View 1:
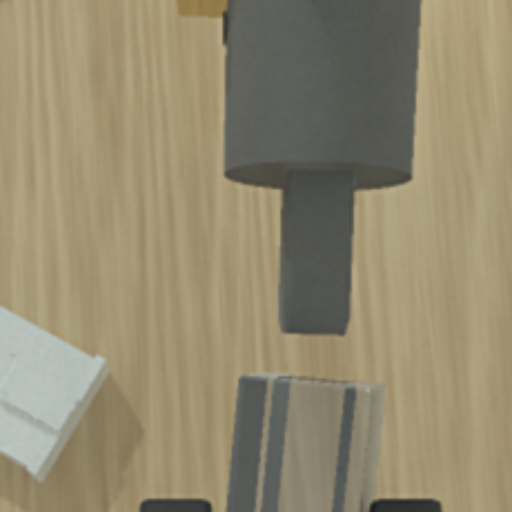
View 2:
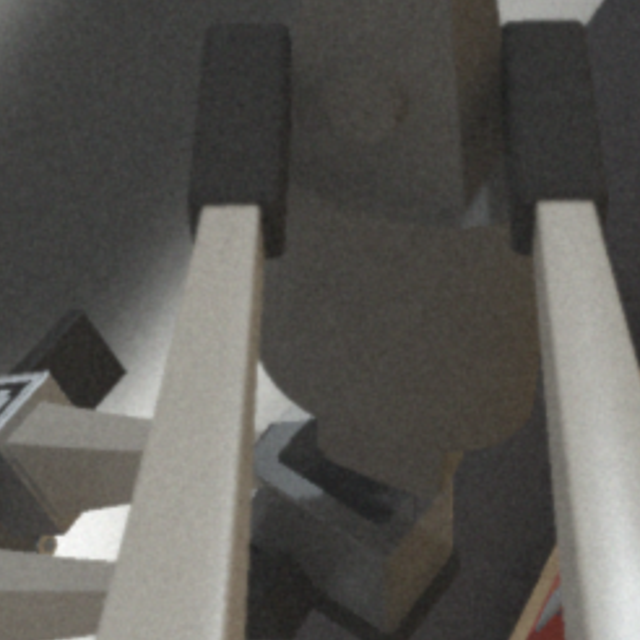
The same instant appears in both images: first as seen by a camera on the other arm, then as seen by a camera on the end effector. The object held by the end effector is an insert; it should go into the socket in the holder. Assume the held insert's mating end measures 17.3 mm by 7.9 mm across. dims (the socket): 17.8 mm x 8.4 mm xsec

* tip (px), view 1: x=311, y=334
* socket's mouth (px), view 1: x=317, y=379
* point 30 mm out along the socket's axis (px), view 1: x=343, y=121
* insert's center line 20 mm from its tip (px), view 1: x=317, y=166
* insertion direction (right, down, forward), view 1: [-0.10, 0.98, 0.16]
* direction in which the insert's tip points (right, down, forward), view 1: [-0.03, 0.98, 0.17]
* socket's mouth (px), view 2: x=346, y=470
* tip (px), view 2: x=390, y=459
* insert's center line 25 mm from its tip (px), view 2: x=393, y=331
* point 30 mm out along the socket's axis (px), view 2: x=338, y=331
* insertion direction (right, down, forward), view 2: [0.00, 0.70, 0.71]
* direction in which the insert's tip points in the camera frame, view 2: [-0.02, 0.75, 0.66]
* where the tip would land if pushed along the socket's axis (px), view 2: x=390, y=482
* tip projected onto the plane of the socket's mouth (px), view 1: x=307, y=377
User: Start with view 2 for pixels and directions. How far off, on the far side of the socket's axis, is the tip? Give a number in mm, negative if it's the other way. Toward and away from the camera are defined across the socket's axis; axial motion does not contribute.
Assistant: -2.1
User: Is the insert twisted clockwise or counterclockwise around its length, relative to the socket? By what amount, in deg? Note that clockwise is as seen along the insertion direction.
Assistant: counterclockwise, 10.8 degrees
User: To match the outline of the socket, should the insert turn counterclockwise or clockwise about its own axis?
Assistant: clockwise
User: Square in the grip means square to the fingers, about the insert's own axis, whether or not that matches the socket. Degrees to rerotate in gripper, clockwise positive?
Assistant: -25.6°
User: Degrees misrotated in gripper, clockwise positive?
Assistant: +25.6°
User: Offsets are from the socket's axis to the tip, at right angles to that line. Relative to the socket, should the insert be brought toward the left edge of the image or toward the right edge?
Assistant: It should be brought toward the left edge.
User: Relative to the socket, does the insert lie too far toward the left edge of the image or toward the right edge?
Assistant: It lies too far toward the right edge.
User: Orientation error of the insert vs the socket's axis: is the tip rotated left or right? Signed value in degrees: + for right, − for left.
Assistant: -1.3
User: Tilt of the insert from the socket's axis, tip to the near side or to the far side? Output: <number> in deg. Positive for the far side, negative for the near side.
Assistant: -3.8
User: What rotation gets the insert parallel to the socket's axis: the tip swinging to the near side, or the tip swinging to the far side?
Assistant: far side
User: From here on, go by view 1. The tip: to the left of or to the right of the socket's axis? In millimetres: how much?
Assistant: left, 1.2 mm
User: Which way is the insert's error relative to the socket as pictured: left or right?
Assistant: Left
